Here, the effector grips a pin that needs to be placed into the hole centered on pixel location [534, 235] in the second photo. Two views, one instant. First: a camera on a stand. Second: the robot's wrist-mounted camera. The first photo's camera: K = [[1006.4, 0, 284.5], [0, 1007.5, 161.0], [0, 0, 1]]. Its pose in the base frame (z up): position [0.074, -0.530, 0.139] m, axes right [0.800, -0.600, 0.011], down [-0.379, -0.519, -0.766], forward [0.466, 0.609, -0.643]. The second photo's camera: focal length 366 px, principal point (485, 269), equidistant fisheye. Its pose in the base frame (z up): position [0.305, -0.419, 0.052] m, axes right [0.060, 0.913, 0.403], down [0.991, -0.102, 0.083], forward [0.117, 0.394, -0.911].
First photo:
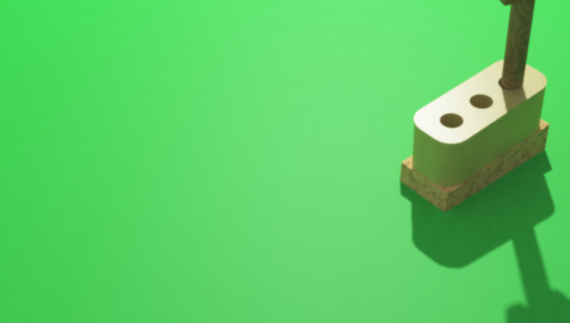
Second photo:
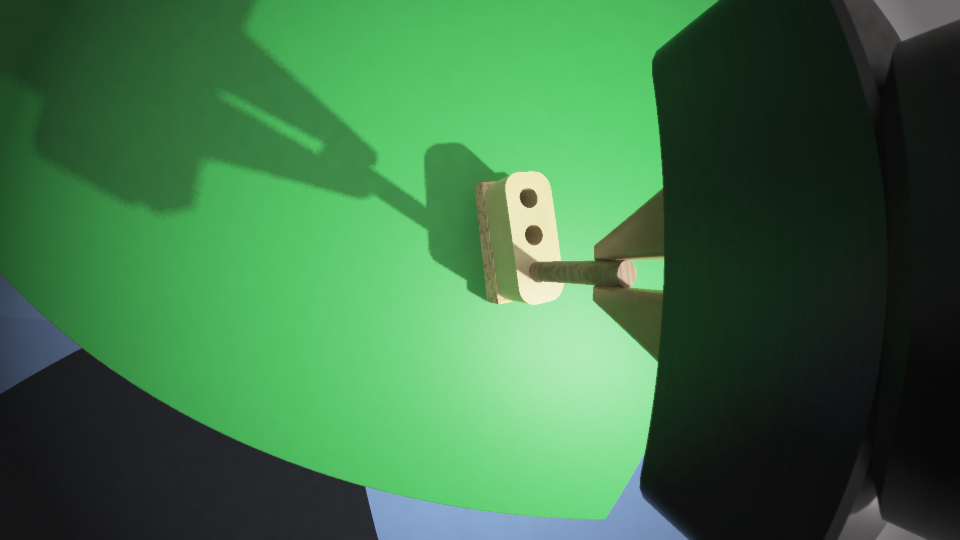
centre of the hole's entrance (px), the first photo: (481, 101)
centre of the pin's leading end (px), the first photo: (512, 82)
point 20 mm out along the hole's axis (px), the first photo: (486, 56)
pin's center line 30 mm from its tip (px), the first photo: (521, 14)
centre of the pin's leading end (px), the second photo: (537, 271)
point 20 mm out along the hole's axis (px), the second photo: (561, 231)
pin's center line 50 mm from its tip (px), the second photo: (623, 273)
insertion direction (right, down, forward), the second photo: [-0.39, -0.01, 0.92]
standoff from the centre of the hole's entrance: 1.2 mm
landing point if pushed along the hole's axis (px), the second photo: (535, 271)
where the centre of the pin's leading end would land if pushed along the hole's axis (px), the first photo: (511, 85)
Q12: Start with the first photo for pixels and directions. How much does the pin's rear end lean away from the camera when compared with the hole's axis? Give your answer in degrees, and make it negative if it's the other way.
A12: 0.0
